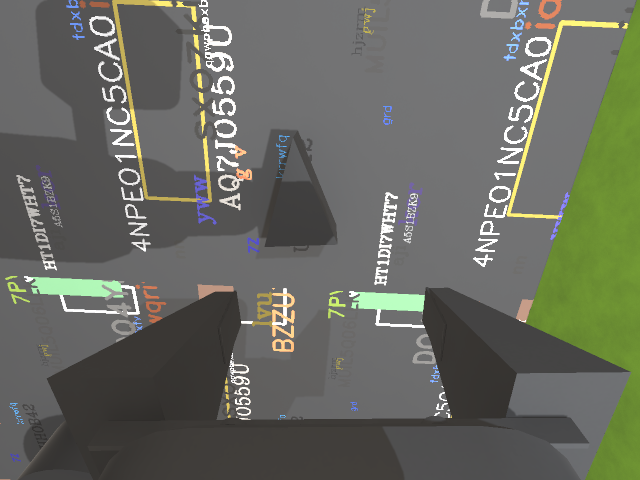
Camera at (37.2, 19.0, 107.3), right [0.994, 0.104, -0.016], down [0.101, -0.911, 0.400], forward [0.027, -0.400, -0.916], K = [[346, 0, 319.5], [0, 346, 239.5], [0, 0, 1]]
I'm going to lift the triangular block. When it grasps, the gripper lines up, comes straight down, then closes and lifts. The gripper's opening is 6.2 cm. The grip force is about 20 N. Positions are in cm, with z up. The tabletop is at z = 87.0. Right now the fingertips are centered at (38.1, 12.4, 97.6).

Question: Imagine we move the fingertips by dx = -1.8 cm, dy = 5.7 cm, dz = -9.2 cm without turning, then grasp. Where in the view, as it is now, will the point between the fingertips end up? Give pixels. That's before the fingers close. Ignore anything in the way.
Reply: (307, 105)

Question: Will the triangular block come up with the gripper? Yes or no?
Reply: No
